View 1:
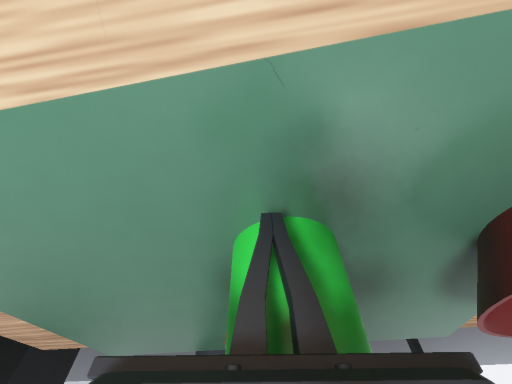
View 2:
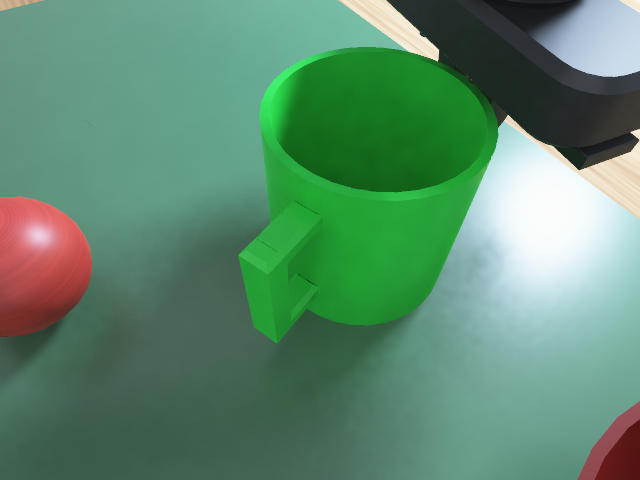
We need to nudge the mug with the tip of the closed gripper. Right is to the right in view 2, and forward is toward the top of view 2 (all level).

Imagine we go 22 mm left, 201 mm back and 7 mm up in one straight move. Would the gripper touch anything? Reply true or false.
true
